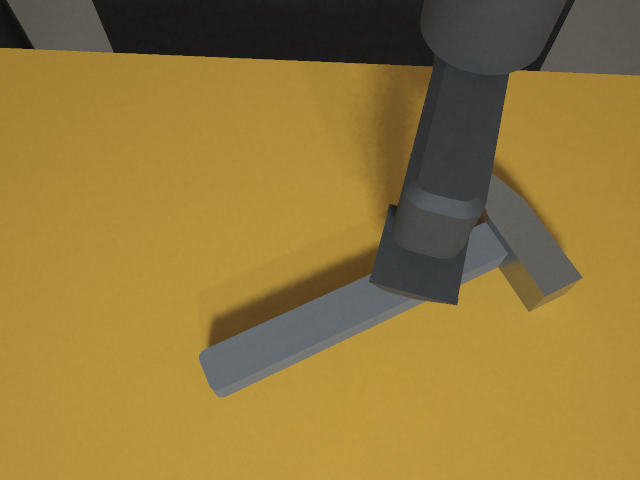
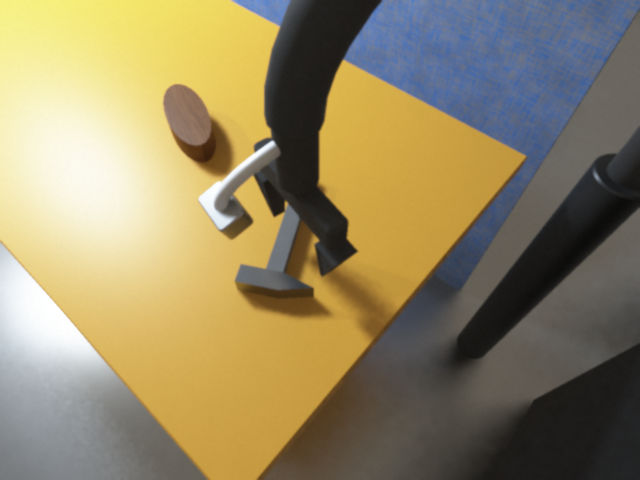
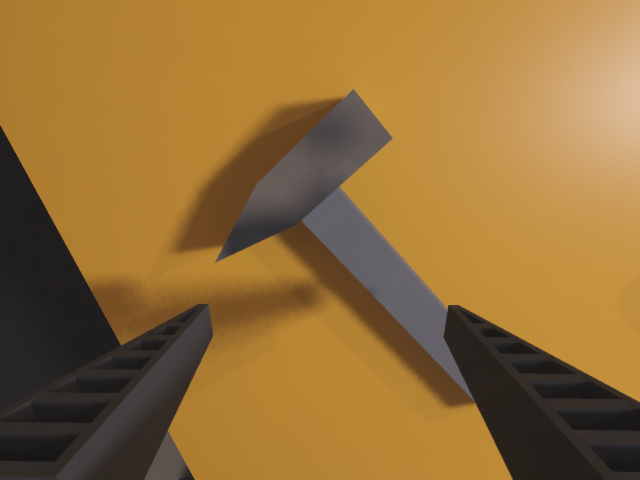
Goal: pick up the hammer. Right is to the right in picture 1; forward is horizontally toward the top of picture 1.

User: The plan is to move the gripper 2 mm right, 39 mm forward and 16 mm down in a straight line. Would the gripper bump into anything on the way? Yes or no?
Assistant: No
